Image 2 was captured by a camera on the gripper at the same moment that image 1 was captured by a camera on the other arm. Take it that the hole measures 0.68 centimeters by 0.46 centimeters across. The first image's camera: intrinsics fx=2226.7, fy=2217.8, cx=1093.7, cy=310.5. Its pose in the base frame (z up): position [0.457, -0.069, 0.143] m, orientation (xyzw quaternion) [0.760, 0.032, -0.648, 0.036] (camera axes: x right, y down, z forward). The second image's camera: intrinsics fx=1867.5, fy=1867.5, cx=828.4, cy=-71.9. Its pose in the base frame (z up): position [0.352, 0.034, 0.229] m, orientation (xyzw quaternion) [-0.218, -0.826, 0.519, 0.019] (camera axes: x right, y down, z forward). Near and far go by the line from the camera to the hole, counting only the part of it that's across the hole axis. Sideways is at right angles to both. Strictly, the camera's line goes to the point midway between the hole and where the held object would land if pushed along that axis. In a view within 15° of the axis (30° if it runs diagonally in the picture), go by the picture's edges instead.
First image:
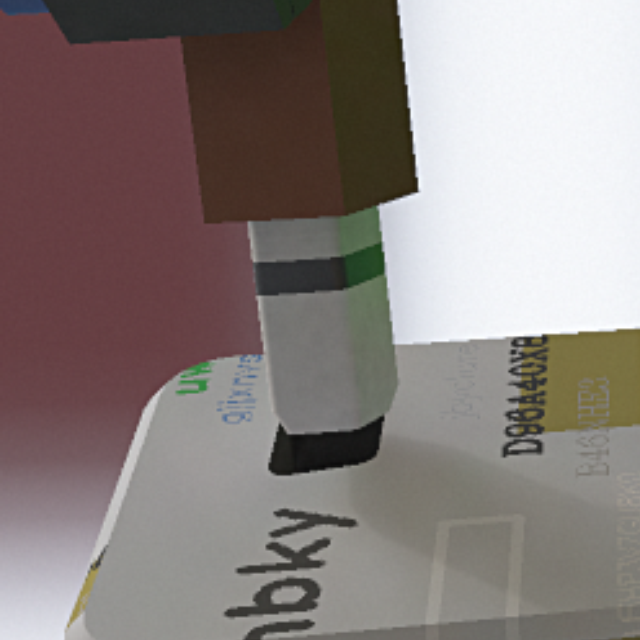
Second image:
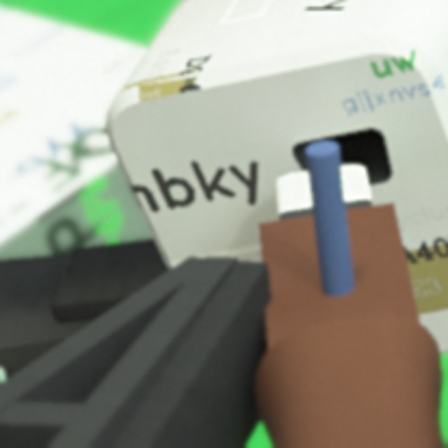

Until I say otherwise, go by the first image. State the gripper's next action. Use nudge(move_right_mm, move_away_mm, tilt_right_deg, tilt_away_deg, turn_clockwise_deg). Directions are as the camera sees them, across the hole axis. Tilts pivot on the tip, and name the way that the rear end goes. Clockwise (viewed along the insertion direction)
nudge(-0.6, 1.8, -2, -19, -14)
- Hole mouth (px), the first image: (329, 431)
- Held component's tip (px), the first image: (341, 420)
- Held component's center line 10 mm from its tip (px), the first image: (314, 193)
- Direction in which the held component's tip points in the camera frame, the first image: [0.06, 0.98, 0.17]
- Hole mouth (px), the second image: (345, 162)
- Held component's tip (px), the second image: (322, 188)
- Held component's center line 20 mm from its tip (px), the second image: (344, 337)
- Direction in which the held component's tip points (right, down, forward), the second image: [-0.31, -0.32, 0.89]
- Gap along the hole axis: 1.5 mm
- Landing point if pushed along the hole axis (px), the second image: (327, 176)
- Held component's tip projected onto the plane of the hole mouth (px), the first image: (346, 449)
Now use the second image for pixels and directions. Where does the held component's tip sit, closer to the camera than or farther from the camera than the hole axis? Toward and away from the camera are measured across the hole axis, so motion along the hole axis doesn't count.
Farther
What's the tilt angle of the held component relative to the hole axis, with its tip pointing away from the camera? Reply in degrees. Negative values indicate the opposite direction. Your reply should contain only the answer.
14
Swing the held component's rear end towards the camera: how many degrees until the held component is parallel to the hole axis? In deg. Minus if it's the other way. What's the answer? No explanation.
-14
